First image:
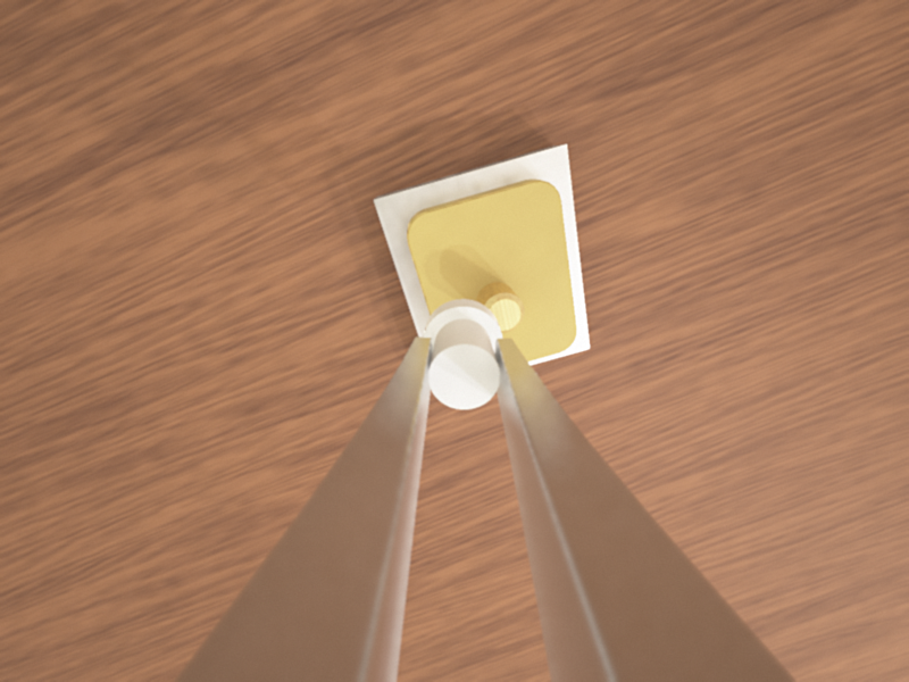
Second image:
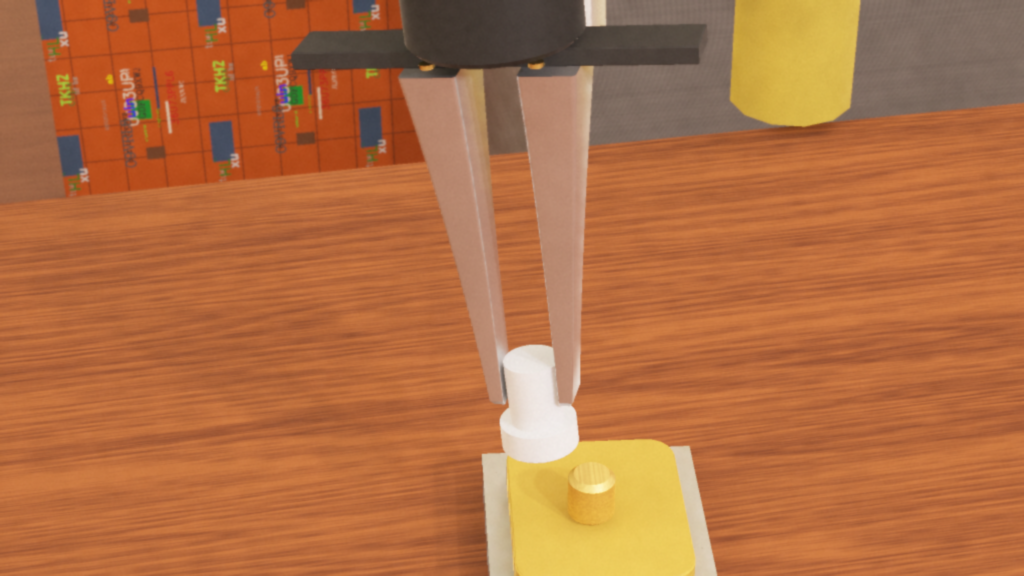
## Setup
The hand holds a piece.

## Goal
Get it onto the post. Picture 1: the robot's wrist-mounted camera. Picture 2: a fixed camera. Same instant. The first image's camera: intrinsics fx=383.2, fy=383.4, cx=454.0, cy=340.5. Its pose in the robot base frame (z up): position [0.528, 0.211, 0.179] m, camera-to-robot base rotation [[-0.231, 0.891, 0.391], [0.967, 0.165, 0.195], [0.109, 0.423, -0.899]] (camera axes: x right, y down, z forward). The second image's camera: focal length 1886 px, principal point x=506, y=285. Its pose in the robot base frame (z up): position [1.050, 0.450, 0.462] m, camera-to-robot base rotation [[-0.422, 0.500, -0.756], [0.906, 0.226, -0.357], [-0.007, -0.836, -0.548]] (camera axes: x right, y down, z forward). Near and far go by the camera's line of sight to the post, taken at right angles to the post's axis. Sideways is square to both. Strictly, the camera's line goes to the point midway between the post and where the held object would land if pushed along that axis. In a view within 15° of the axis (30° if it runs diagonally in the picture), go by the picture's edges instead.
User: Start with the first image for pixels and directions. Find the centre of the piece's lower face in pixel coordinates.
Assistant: x=462, y=335
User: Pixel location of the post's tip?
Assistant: x=504, y=315
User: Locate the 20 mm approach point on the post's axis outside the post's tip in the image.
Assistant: x=517, y=336
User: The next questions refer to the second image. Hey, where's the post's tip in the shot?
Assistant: x=591, y=473
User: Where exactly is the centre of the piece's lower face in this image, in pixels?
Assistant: x=540, y=442
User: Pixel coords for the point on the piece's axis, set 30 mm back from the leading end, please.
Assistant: x=532, y=367
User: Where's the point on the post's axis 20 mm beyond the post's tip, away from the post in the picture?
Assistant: x=592, y=428
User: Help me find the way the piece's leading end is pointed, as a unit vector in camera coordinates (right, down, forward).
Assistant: [0.10, 0.88, 0.46]
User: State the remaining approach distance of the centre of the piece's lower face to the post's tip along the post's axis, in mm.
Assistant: 12.6 mm
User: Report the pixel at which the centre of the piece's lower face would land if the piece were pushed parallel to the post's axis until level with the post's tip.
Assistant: x=540, y=470
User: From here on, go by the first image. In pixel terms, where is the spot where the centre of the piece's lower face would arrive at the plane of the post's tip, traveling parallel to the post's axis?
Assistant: x=458, y=321
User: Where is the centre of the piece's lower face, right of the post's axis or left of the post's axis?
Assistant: Left
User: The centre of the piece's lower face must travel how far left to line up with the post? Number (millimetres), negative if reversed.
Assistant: -17.1
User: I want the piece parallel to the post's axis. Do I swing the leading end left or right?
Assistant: Left
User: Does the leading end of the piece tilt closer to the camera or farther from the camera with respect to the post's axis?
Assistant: Farther
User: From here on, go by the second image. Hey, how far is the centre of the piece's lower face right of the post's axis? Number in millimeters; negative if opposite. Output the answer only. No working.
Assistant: -18.0
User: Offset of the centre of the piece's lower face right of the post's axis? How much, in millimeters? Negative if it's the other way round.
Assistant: -18.0
